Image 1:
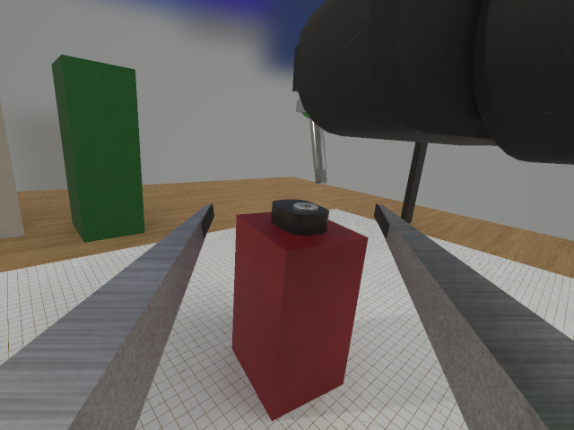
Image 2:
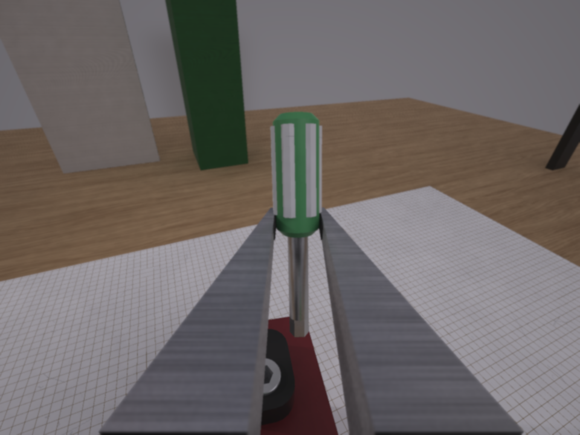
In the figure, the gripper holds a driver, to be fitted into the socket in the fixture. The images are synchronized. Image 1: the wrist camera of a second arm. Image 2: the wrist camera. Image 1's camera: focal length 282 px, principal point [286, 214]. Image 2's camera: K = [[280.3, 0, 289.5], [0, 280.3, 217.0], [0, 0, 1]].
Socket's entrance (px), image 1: [305, 205]
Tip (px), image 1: [321, 183]
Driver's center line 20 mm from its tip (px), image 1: [319, 157]
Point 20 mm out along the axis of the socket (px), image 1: [308, 177]
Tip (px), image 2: [299, 332]
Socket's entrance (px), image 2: [262, 374]
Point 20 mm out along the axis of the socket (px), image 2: [261, 351]
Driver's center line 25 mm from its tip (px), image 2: [298, 288]
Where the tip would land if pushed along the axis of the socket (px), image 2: [298, 347]
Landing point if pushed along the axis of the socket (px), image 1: [319, 200]
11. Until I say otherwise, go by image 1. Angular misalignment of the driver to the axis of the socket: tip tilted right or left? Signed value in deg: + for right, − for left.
11
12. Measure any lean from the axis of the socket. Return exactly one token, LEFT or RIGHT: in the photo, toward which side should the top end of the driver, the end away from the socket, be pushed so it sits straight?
RIGHT
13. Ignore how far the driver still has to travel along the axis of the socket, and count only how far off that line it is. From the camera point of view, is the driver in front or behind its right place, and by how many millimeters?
Behind, 21 mm
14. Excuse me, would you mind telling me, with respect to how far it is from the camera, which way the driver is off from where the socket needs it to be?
Too far from the camera
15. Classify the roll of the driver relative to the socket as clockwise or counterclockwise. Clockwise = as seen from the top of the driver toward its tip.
Clockwise
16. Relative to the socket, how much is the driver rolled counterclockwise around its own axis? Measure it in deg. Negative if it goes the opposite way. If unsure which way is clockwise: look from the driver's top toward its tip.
-11
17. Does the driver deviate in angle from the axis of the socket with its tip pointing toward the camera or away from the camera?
Toward
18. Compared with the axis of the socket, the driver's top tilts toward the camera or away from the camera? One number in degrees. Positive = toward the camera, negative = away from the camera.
-18
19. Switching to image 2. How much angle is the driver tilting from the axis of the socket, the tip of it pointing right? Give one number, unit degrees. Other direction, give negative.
1
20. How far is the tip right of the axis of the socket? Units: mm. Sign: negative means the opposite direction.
19
